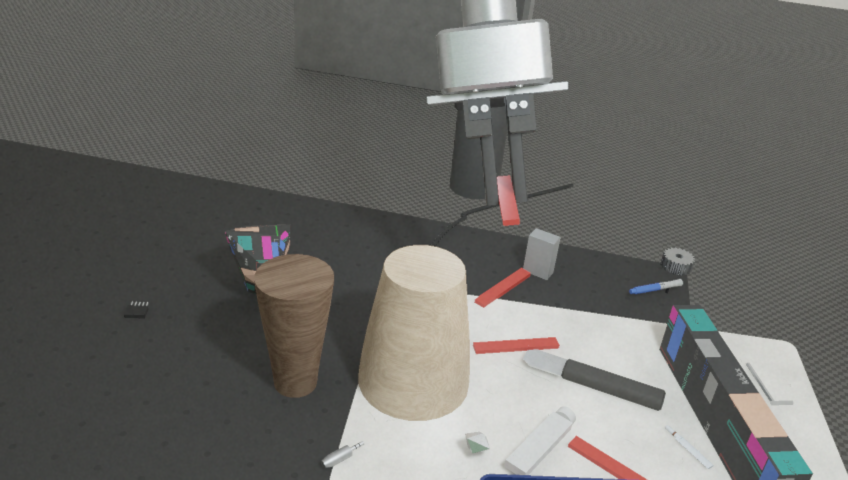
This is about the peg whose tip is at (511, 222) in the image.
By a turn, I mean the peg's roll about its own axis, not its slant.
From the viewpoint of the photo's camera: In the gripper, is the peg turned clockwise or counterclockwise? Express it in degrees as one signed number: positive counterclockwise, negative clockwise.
0
